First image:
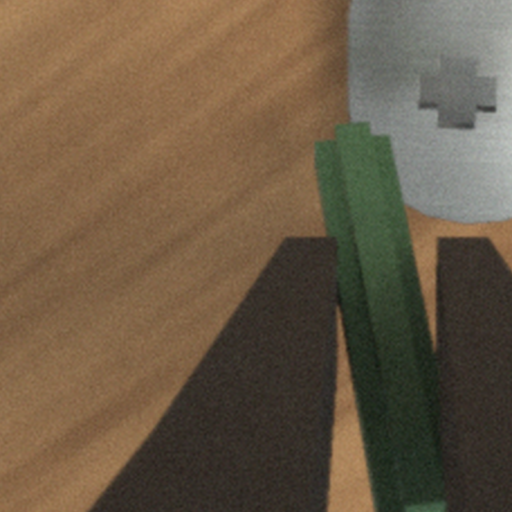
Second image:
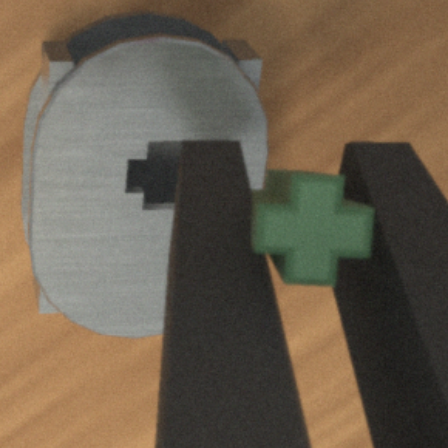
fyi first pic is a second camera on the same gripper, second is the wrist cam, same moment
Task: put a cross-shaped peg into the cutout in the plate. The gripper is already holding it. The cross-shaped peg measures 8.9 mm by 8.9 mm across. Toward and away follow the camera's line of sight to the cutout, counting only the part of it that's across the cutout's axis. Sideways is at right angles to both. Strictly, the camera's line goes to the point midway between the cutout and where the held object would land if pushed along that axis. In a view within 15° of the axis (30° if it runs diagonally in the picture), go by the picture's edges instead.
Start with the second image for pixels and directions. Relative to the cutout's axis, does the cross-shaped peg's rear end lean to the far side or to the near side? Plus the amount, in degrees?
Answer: 26° to the near side

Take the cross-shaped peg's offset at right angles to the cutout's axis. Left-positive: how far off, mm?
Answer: -11 mm

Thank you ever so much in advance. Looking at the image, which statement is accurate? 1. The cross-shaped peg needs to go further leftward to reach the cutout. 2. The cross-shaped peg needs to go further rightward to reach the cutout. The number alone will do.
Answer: 1

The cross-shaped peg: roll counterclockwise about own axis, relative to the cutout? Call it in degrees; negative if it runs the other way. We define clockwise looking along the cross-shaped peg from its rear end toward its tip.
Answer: 0

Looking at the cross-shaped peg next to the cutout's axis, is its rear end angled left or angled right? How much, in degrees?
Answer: 1° left
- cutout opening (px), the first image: (457,93)
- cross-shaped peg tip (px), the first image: (350,146)
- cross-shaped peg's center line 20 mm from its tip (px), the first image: (375,276)
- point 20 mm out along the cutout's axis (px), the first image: (446,163)
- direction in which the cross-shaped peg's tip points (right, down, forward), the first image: [-0.15, -0.78, 0.61]
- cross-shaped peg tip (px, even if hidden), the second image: (280,206)
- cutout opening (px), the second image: (163,175)
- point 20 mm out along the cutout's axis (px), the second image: (195,240)
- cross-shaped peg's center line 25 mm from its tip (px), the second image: (292,215)
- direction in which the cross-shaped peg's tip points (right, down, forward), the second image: [0.21, -0.15, 0.97]
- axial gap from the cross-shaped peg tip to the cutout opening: 14 mm
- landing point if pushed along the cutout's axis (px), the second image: (252,164)
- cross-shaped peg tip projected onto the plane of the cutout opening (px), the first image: (363,99)
